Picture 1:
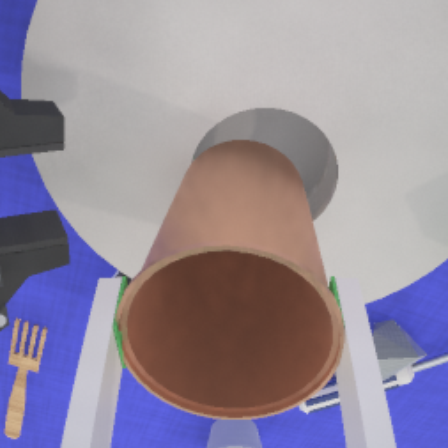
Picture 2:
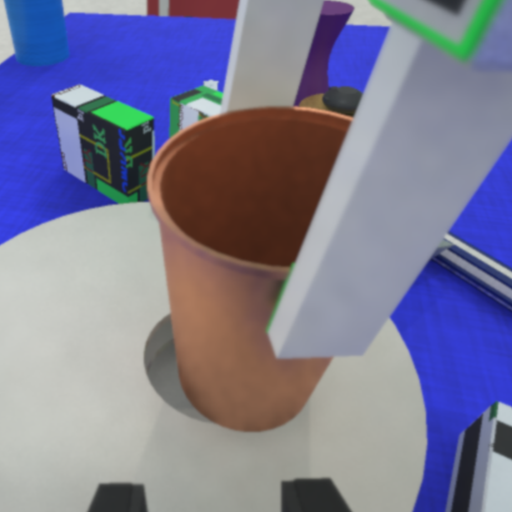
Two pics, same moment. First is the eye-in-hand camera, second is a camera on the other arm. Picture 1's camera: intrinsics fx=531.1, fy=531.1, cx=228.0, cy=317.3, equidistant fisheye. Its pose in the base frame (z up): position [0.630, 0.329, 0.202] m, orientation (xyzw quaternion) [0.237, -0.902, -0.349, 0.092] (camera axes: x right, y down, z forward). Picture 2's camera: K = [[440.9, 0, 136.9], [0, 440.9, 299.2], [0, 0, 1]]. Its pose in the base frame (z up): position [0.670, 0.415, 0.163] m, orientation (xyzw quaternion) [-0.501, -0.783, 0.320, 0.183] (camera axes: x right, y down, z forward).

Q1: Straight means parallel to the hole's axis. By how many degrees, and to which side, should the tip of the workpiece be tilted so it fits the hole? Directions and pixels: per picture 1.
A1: 3° to the left

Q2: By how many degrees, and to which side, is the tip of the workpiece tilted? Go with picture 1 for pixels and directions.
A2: 3° to the right

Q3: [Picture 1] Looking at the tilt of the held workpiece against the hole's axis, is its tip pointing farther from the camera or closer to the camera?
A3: Farther

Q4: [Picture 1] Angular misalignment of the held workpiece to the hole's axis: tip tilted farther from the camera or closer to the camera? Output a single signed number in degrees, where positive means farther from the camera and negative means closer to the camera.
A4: 4

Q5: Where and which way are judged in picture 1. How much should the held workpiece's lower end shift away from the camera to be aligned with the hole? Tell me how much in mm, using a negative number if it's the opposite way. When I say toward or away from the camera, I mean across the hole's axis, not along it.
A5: -6

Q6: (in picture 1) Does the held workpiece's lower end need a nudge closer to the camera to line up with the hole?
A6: Yes

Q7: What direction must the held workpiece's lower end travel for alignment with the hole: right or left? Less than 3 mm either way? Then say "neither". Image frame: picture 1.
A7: Right

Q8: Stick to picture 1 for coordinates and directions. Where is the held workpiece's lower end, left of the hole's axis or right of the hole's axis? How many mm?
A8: Left, 8 mm

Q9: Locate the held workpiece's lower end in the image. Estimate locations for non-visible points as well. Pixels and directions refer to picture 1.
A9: (242, 197)

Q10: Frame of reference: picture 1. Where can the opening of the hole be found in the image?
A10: (264, 177)

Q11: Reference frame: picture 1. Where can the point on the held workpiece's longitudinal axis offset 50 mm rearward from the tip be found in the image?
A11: (234, 278)

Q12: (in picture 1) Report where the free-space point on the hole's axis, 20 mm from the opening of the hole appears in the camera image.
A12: (268, 205)

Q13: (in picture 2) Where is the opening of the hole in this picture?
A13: (217, 356)

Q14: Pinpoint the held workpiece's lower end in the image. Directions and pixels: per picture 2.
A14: (243, 369)

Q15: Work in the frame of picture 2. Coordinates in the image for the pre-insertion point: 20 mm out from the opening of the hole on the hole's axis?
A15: (223, 319)

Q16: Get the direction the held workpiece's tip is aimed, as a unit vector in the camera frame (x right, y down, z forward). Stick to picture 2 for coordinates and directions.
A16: [0.09, 0.63, 0.77]

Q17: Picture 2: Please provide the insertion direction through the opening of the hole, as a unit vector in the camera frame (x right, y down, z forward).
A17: [0.03, 0.68, 0.73]

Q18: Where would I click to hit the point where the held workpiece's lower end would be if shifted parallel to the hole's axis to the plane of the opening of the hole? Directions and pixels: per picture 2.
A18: (242, 373)

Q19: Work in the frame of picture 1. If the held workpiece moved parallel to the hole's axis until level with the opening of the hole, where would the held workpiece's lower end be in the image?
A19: (242, 194)

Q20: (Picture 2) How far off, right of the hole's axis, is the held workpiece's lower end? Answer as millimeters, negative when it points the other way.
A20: 9

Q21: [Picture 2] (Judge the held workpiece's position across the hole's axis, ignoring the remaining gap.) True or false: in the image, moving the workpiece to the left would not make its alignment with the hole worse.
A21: True

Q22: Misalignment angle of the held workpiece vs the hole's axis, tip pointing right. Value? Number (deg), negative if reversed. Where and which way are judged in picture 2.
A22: 2

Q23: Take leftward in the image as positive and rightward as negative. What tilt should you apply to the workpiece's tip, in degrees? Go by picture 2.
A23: 2°
